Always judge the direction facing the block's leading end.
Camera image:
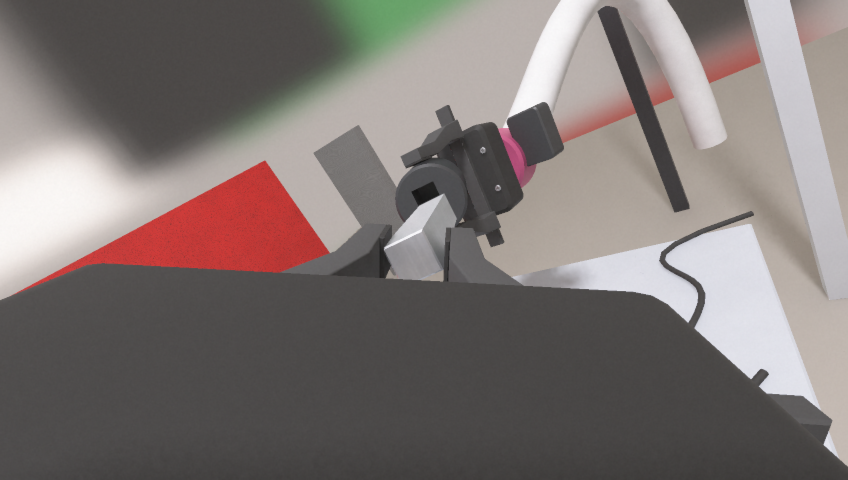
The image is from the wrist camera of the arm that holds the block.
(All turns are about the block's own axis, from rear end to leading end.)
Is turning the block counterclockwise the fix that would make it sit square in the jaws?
Yes
